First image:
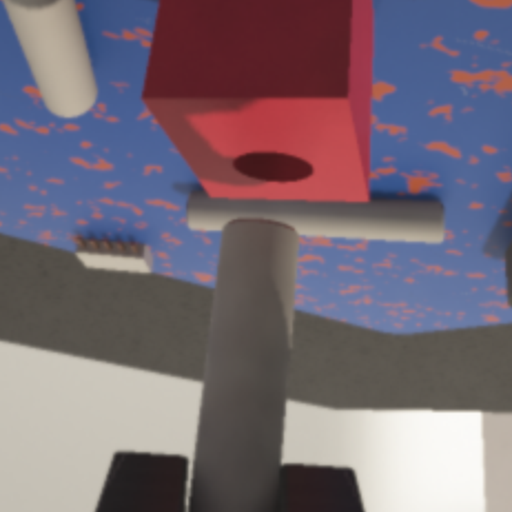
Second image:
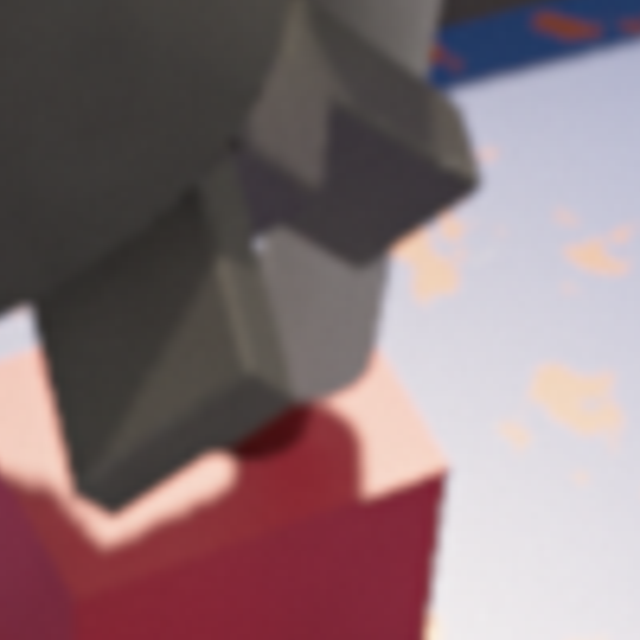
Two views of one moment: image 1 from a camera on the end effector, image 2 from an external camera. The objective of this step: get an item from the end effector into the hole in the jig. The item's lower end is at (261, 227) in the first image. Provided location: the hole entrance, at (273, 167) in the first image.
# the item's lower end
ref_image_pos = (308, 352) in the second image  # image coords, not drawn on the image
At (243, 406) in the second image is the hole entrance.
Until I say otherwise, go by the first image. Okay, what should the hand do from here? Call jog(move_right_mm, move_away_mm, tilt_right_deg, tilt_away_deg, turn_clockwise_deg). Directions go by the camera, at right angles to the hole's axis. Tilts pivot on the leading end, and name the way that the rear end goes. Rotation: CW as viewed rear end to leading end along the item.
jog(0.9, -5.2, 0, -2, 0)
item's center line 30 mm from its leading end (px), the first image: (238, 450)
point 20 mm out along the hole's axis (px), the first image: (260, 305)
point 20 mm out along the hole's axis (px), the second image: (256, 265)
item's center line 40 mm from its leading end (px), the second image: (358, 58)
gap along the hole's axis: 8 mm
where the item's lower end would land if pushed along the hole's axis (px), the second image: (303, 405)
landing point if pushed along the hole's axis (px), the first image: (266, 179)
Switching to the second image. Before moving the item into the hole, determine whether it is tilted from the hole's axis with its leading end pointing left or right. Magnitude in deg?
left, 2°
